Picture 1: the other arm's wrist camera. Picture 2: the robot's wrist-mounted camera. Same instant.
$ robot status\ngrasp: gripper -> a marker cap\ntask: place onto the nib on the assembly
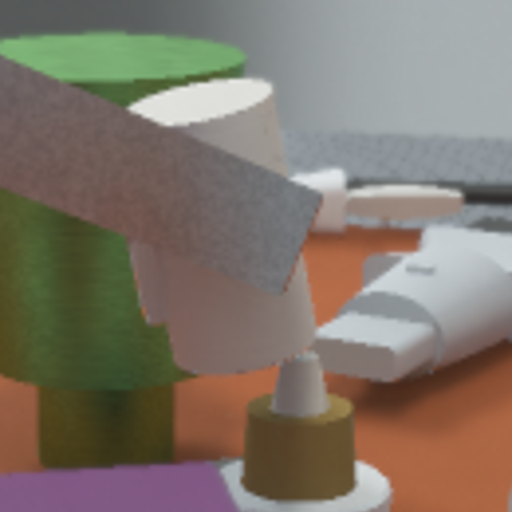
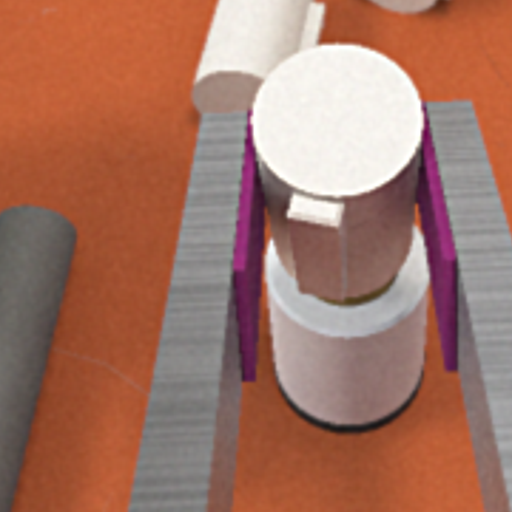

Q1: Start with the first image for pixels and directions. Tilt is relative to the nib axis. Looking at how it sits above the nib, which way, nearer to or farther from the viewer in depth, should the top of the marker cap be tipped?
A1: Away from the viewer
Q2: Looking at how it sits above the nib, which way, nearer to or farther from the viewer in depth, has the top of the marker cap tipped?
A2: Toward the viewer
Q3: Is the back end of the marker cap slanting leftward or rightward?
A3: It slants leftward.
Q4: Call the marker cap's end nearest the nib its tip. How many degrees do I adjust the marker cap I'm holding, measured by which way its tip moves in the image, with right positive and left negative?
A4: -11°
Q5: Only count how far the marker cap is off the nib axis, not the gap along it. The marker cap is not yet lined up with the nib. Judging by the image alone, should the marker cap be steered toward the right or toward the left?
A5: Toward the right
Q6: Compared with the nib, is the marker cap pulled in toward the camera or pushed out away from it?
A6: Pulled in
